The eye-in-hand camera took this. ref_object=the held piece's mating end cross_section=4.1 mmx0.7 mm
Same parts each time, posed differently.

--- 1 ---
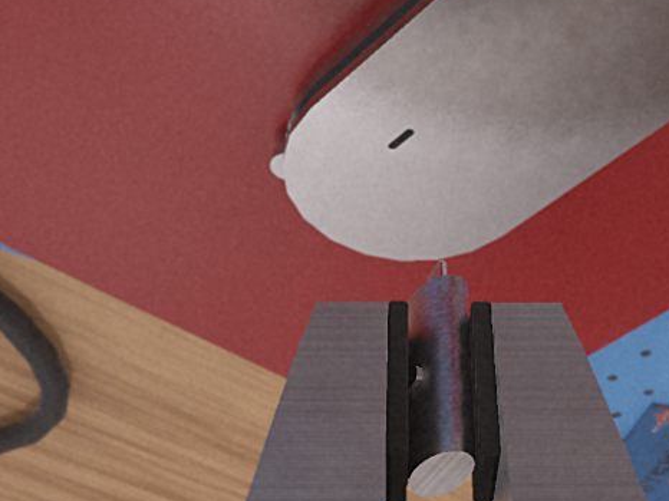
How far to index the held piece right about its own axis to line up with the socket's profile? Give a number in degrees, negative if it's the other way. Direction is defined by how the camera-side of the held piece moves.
18

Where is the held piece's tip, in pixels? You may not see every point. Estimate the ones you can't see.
[436, 269]

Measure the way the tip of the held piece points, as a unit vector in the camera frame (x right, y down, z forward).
[-0.04, -0.73, 0.68]

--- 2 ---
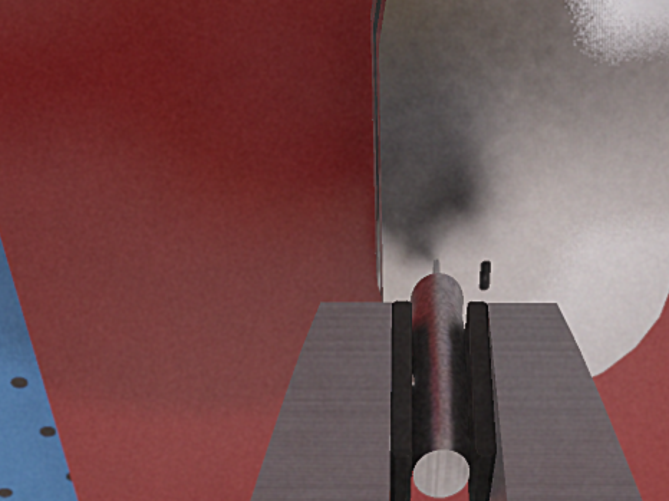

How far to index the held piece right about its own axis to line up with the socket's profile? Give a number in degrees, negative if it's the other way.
0

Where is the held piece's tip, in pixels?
[436, 269]

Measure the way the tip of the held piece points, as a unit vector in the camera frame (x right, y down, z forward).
[-0.04, -0.73, 0.68]

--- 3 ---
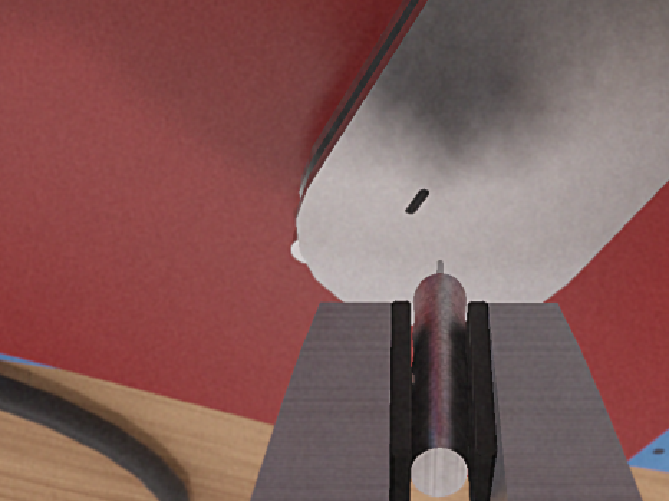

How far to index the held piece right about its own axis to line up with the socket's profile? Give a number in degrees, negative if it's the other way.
27

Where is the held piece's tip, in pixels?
[439, 269]

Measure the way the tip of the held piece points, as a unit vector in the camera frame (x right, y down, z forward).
[-0.02, -0.72, 0.69]

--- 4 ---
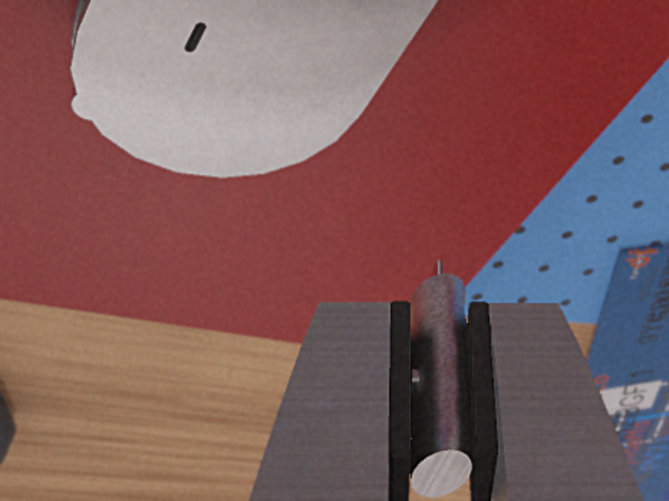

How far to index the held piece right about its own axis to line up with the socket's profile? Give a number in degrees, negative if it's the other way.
14

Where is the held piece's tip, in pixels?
[436, 269]

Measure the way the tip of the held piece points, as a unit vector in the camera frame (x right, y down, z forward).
[-0.04, -0.73, 0.68]

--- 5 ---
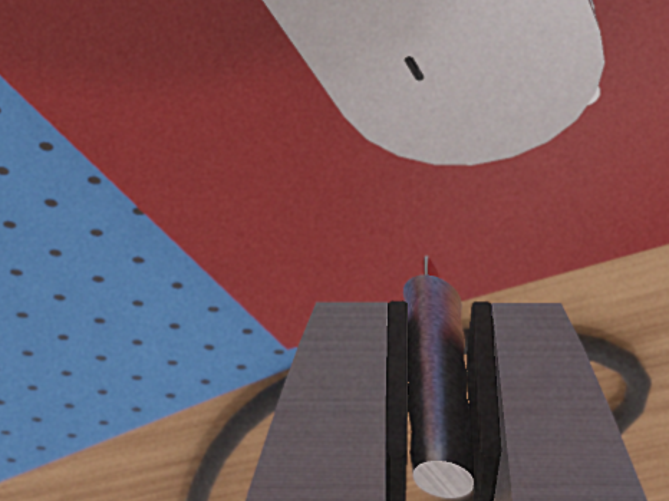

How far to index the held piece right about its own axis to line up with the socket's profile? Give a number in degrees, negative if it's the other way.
-2

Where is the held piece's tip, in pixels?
[430, 264]

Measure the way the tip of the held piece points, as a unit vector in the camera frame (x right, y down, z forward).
[-0.07, -0.78, 0.62]

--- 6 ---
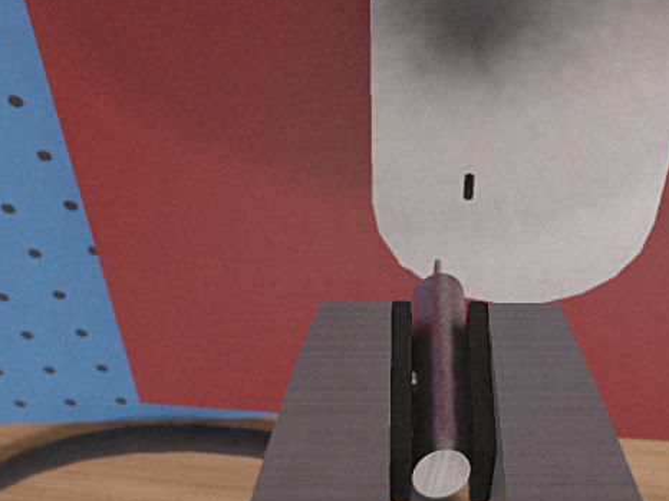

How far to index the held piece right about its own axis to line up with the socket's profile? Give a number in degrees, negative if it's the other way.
-6

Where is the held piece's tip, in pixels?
[436, 269]

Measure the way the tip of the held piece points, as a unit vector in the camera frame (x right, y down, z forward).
[-0.04, -0.73, 0.68]

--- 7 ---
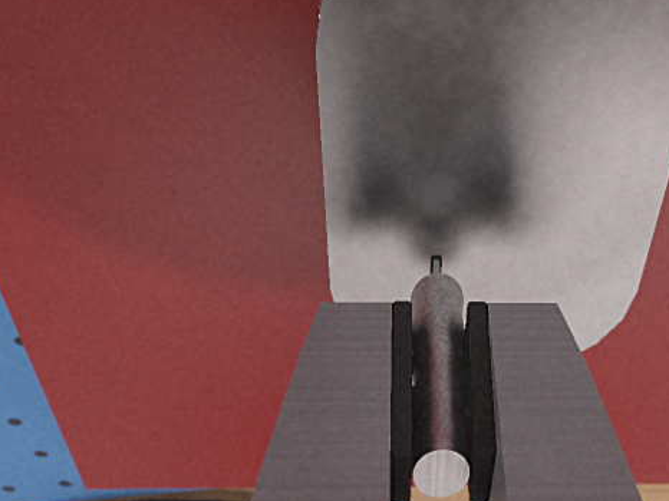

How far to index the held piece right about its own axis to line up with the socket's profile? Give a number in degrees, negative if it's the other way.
0

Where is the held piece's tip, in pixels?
[436, 269]

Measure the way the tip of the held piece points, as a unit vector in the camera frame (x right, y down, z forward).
[-0.04, -0.73, 0.68]
